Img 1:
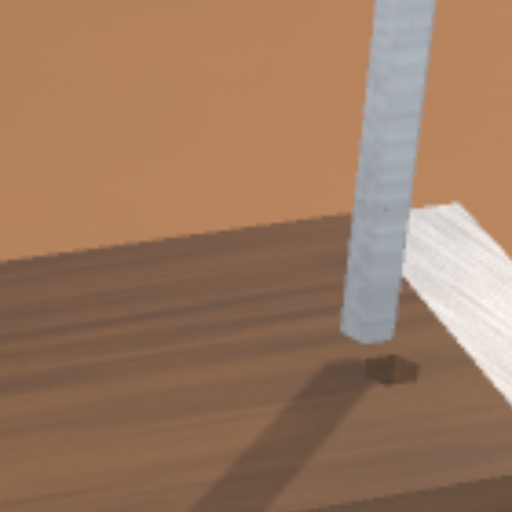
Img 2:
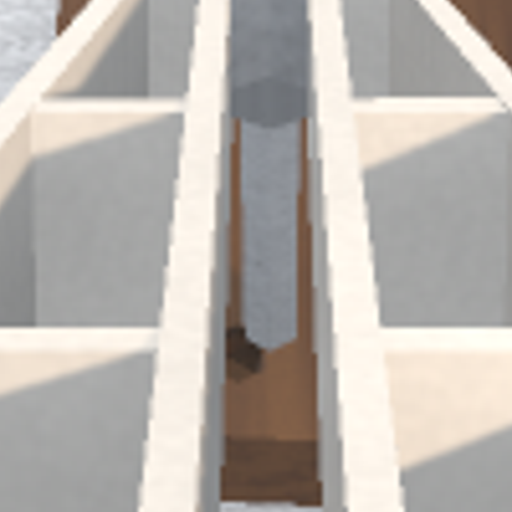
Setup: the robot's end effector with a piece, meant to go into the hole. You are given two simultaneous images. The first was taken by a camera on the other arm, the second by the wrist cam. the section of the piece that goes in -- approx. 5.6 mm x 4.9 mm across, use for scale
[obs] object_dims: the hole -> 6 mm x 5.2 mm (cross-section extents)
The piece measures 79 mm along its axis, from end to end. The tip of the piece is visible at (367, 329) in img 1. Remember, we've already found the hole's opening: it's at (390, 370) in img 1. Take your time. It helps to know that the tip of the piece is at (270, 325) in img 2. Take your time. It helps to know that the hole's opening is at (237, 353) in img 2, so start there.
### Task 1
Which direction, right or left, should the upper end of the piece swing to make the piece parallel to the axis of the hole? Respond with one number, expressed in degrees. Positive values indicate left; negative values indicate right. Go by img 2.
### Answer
-7
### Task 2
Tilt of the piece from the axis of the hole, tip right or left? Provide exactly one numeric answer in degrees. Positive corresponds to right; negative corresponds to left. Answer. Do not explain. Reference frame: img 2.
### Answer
7
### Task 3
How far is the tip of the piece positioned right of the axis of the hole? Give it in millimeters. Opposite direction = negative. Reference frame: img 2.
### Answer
2
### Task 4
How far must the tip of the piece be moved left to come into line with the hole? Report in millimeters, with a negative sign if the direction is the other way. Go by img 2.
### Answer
2
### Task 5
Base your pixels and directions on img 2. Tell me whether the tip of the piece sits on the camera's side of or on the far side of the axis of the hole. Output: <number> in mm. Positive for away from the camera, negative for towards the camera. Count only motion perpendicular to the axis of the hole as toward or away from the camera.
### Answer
2
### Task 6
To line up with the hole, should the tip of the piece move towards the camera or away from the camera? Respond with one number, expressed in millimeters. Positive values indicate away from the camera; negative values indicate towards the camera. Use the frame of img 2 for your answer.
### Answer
-2
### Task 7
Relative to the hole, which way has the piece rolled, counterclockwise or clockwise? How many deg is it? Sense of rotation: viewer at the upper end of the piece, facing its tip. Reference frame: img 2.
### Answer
0°
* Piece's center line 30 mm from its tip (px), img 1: (400, 51)
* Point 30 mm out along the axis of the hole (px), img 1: (410, 76)
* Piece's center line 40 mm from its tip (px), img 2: (269, 80)
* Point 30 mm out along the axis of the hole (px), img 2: (274, 182)
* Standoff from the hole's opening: 3 mm
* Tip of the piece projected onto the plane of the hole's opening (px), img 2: (266, 341)
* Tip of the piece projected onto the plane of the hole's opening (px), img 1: (366, 357)
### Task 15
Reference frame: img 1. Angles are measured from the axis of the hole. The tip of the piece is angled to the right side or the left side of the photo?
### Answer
It is angled to the left side.
